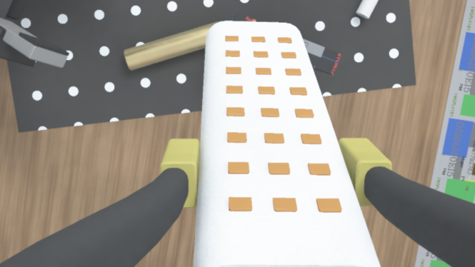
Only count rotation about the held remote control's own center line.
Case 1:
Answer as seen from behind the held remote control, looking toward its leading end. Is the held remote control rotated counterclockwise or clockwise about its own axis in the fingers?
Clockwise
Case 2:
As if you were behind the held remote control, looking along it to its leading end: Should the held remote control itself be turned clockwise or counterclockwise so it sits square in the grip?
Counterclockwise
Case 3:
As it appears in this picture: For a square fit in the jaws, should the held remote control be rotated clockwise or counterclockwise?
Counterclockwise
